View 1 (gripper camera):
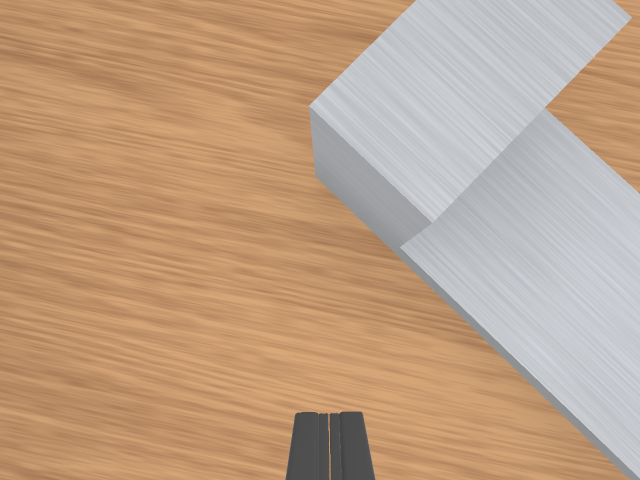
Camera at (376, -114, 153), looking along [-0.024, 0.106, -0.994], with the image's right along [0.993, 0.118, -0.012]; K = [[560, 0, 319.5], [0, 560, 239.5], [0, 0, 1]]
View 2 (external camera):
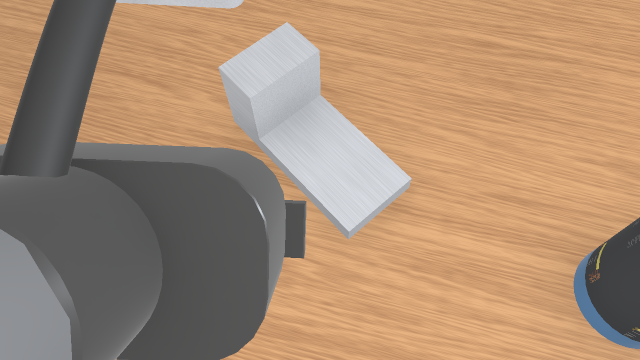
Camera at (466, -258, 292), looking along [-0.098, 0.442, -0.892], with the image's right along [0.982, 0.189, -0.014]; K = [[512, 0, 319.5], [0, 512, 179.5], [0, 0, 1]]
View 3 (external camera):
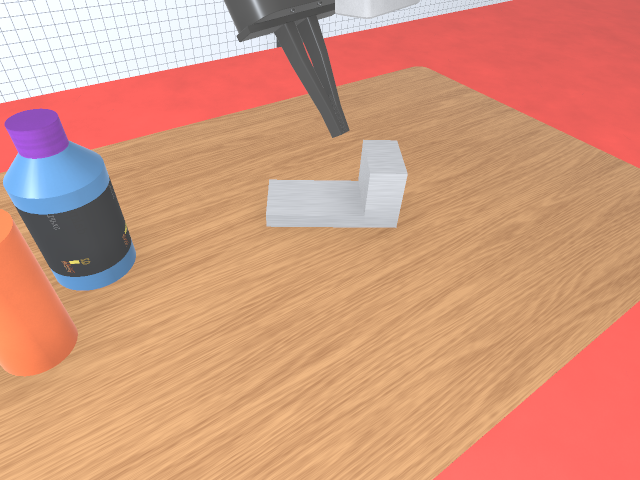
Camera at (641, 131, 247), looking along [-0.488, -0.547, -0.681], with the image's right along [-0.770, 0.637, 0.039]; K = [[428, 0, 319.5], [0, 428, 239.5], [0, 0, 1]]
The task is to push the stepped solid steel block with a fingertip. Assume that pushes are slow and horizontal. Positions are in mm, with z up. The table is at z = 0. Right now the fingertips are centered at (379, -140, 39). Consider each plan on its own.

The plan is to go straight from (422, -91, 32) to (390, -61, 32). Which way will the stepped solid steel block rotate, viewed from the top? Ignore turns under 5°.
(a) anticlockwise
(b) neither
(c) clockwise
b

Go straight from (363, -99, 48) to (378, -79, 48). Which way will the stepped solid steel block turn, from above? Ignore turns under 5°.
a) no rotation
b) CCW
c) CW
c

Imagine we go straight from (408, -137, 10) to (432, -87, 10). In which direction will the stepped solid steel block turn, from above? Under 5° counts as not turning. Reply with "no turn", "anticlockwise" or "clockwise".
anticlockwise

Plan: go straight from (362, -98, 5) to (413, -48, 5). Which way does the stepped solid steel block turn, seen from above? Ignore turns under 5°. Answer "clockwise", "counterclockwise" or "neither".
clockwise

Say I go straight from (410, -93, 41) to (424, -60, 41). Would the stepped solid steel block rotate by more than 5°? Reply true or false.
false

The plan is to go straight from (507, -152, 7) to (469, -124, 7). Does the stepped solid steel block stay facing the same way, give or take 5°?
Yes

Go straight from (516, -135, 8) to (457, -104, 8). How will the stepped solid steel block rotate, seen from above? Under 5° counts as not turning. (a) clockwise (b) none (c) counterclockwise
b
